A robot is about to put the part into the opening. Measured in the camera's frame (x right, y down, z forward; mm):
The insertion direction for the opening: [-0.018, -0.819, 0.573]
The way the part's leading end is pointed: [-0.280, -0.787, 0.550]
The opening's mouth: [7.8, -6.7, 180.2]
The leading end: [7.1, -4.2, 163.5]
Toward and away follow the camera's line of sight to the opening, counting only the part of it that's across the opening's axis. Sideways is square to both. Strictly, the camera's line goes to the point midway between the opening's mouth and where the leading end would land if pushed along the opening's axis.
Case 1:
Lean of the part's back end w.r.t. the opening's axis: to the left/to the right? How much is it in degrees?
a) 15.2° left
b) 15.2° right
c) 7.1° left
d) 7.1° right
b

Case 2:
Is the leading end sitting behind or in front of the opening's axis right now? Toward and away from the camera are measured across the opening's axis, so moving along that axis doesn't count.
In front

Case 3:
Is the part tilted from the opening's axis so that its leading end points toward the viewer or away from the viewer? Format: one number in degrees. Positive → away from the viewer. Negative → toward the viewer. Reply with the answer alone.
-1.1

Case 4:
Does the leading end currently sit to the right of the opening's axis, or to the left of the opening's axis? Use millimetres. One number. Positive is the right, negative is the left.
-0.1
